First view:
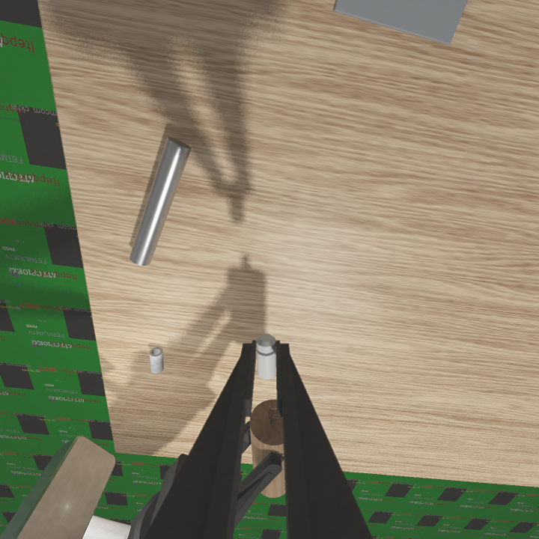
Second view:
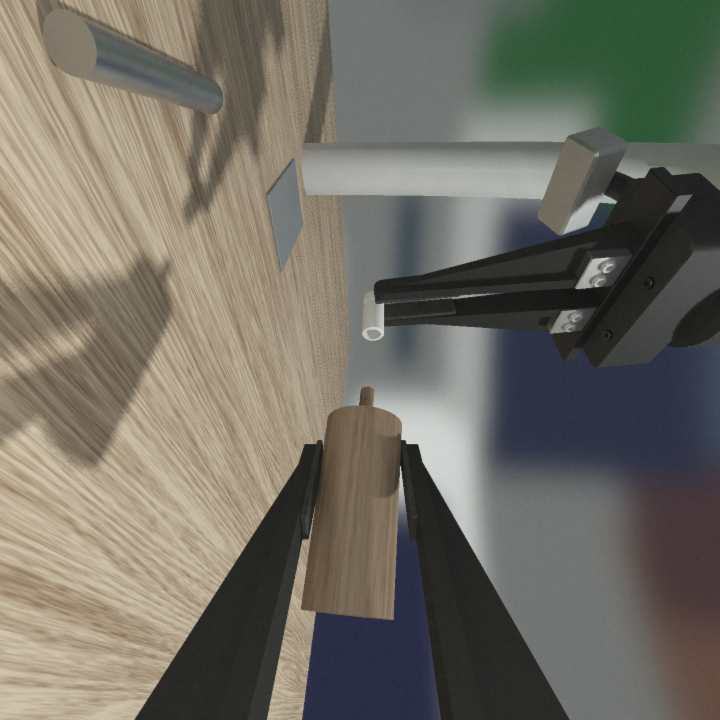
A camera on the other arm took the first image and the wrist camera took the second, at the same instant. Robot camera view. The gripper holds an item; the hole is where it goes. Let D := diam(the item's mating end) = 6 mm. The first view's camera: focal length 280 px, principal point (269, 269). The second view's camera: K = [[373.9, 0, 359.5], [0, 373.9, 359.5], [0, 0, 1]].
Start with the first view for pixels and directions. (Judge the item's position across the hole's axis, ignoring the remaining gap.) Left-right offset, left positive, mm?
-3.9 mm
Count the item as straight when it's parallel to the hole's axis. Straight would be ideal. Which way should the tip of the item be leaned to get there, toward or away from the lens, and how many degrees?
Away from the lens, 3°
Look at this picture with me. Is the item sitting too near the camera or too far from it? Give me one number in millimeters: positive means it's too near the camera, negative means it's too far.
-1.4 mm
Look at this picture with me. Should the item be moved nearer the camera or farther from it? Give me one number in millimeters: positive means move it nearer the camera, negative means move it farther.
+1.4 mm
